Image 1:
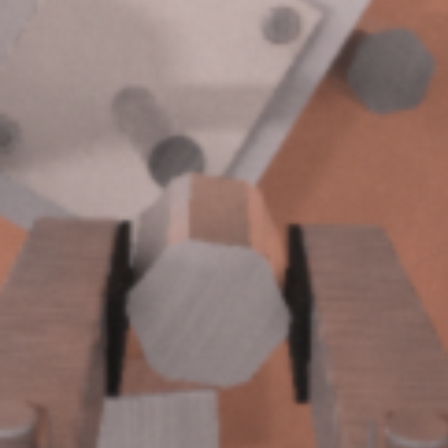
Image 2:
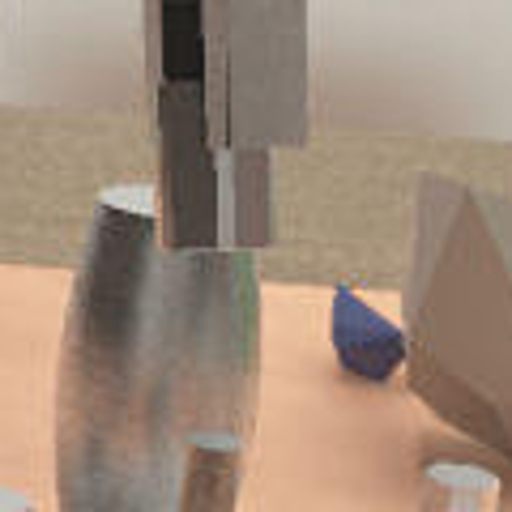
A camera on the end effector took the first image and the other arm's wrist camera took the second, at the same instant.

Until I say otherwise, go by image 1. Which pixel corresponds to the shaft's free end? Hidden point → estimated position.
(177, 164)
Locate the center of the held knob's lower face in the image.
(208, 237)
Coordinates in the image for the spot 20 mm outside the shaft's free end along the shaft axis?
(204, 199)
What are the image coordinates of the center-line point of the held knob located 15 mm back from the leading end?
(208, 285)
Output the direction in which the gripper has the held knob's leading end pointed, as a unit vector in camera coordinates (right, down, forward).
[0.03, -0.22, 0.98]
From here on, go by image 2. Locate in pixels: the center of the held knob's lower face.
(215, 247)
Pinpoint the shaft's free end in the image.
(214, 440)
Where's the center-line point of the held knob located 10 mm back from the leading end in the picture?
(213, 174)
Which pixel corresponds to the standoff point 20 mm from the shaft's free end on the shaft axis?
(230, 303)
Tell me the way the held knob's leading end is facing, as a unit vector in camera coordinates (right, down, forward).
[0.04, 0.99, 0.10]
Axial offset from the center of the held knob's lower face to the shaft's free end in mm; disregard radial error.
27.6 mm
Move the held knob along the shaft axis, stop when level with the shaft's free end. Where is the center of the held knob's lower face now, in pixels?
(194, 437)
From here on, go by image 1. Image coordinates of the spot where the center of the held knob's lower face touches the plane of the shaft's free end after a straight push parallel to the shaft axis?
(170, 183)
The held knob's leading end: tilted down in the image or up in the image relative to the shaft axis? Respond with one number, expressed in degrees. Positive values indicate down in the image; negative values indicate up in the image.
-5
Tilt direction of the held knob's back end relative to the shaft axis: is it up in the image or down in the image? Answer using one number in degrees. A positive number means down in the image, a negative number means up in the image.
5
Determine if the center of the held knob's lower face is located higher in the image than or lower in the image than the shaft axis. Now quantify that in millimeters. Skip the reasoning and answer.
2.7 mm lower
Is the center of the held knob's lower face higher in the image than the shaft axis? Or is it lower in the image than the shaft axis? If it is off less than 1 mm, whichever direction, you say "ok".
Lower
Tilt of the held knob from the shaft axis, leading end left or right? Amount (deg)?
11° right
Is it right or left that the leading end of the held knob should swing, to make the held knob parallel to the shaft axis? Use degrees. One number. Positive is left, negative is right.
11
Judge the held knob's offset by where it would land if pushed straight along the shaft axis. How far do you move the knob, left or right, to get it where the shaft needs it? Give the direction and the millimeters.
0.9 mm right
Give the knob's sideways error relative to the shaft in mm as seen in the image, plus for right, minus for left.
-0.9 mm
